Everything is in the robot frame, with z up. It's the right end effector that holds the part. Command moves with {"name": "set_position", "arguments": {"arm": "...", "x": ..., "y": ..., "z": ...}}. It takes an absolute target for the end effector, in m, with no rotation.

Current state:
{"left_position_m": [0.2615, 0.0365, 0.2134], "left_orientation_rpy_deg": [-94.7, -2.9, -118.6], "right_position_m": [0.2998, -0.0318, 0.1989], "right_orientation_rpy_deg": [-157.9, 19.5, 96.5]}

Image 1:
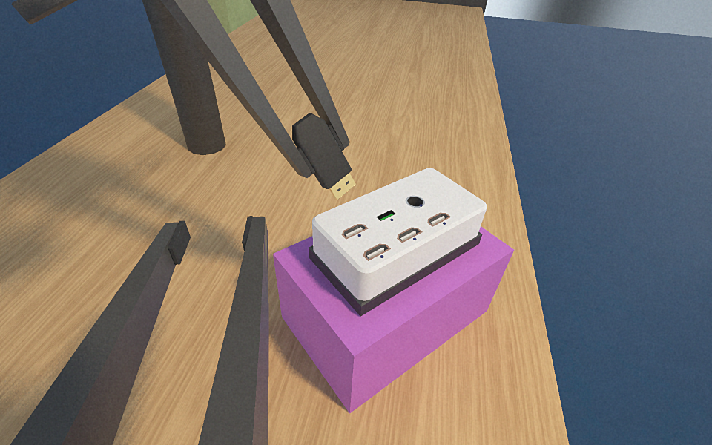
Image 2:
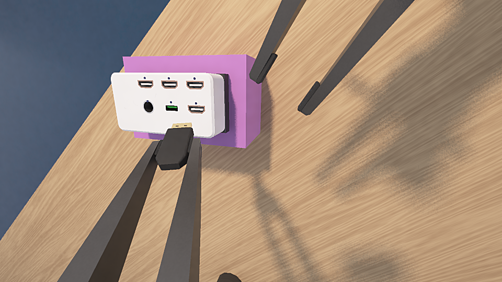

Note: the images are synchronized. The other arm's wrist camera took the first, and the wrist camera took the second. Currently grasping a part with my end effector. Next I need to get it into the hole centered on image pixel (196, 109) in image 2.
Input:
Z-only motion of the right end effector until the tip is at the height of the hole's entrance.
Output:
{"name": "set_position", "arguments": {"arm": "right", "x": 0.2998, "y": -0.0318, "z": 0.1761}}

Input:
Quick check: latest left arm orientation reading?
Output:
[-94.7, -2.9, -118.6]

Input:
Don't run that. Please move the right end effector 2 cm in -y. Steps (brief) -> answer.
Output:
Now at [0.2998, -0.0318, 0.1989]
Move by [0.0000, -0.0200, 0.0000]
x: 0.2998 + 0.0000 = 0.2998
y: -0.0318 - 0.0200 = -0.0518
z: 0.1989 + 0.0000 = 0.1989
Answer: {"name": "set_position", "arguments": {"arm": "right", "x": 0.2998, "y": -0.0518, "z": 0.1989}}
